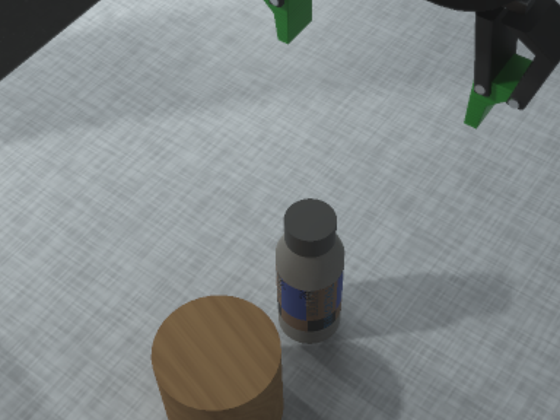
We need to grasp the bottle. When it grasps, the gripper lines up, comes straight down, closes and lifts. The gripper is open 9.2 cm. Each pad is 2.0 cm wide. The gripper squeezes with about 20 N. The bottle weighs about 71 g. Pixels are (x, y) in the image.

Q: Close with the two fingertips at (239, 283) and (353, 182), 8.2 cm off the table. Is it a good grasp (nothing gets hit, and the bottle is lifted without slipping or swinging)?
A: Yes.
